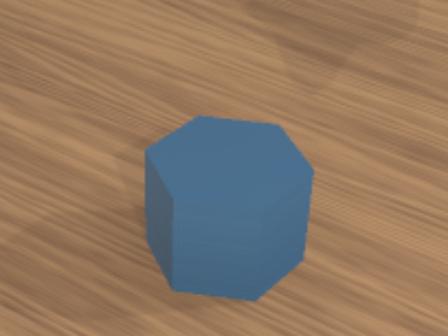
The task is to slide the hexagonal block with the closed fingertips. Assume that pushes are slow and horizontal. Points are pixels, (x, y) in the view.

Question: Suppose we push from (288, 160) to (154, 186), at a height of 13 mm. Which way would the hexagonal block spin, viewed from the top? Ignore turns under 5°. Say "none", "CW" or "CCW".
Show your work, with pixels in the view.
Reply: In the view, it goes mostly left.
The center of mass is at (226, 206). Projected to the push's height, it's at (225, 223).
The push's line passes above the center of mass.
Pushing left, above the center of mass, turns it counterclockwise.
Answer: CCW
